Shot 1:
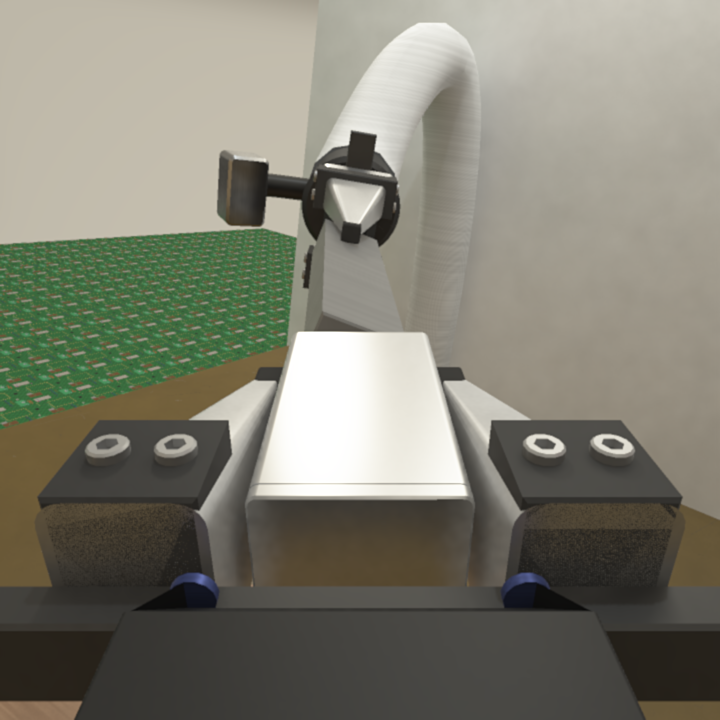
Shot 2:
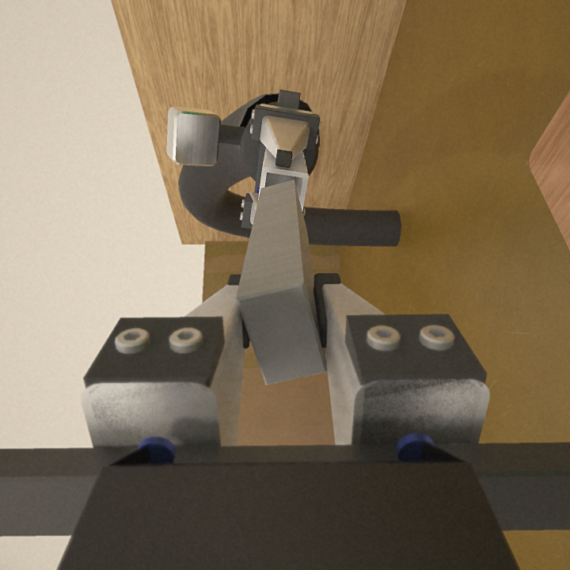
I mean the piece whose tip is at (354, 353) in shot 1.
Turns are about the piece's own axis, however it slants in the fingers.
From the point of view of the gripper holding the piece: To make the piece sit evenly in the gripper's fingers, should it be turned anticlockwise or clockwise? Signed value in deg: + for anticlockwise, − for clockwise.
-14
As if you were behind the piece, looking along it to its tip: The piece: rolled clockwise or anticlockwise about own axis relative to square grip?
Anticlockwise
